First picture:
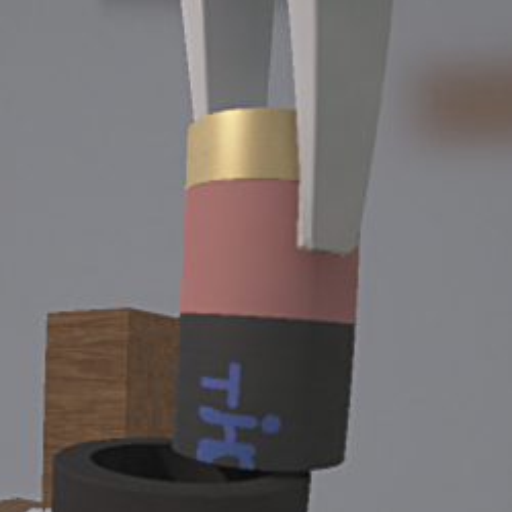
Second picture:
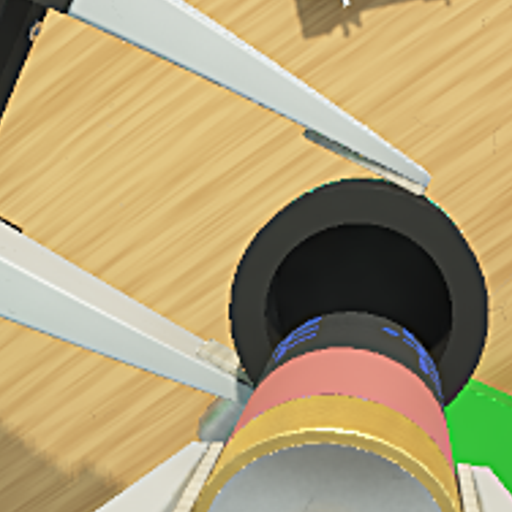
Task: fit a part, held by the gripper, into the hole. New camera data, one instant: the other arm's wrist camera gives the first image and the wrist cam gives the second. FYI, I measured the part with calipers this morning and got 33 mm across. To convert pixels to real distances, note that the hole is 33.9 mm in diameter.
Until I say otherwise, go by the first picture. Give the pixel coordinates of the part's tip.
[258, 453]
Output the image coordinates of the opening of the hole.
[182, 460]
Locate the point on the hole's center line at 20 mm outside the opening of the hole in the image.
[189, 350]
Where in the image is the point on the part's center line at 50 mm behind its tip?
[273, 189]
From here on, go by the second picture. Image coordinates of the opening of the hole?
[358, 316]
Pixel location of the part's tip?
[350, 399]
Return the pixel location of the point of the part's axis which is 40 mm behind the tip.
[336, 488]
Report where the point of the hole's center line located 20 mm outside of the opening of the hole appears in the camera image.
[353, 344]
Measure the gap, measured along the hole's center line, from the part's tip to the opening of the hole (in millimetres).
1.2 mm
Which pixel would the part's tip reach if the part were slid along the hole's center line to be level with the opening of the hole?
[351, 397]
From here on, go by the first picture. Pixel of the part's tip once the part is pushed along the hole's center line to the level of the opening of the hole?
[258, 459]
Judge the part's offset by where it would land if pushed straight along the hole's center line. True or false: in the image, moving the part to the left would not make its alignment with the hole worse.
True
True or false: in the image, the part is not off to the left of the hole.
True
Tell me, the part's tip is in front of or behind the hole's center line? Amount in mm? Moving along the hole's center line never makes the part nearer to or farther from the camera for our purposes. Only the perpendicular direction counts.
Behind, 6.2 mm
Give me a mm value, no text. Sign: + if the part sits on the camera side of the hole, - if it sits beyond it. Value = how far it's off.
-6.2
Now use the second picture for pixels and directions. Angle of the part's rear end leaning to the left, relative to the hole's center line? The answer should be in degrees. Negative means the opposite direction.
0
